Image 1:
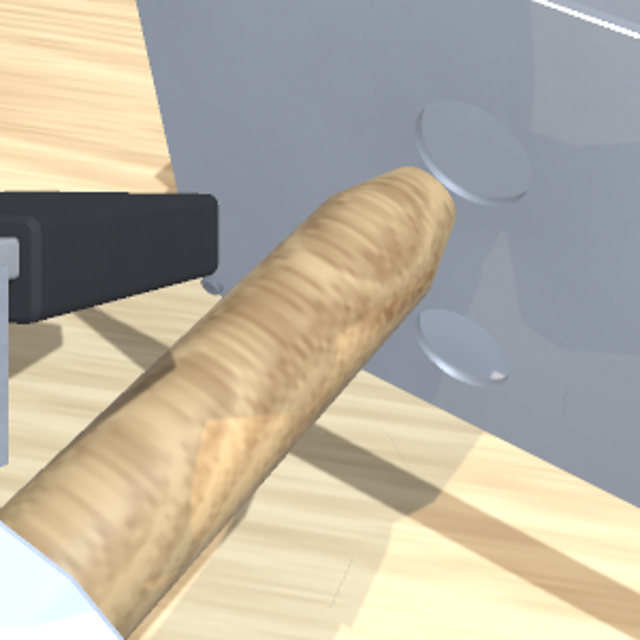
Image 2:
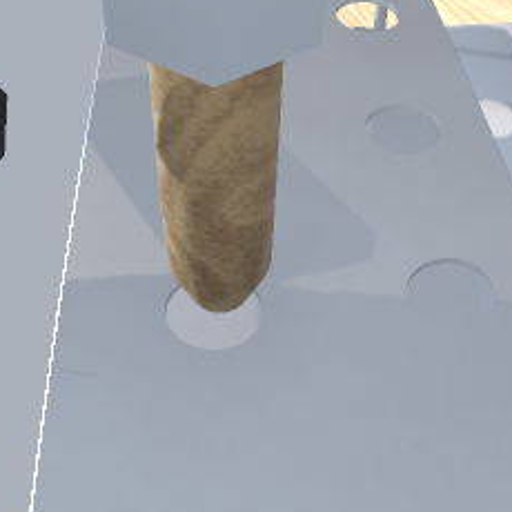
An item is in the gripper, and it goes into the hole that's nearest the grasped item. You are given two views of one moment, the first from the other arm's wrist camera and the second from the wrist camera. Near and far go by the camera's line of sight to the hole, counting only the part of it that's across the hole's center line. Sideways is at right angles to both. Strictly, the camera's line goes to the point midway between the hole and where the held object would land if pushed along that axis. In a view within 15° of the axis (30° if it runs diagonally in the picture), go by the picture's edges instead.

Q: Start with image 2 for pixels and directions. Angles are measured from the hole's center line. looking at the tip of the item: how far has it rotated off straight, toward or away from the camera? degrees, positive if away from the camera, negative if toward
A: +4°

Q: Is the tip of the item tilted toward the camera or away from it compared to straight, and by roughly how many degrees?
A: Away from the camera, 4°

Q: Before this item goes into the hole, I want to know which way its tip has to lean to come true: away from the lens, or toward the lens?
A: Toward the lens

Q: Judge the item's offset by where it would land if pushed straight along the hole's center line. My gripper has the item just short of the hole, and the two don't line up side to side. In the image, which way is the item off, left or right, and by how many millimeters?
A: Right, 1 mm

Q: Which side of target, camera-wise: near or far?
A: Near.

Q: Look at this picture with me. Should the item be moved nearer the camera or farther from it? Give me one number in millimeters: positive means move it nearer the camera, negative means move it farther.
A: -2 mm

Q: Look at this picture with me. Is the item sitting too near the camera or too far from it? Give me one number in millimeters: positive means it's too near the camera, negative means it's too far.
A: +2 mm
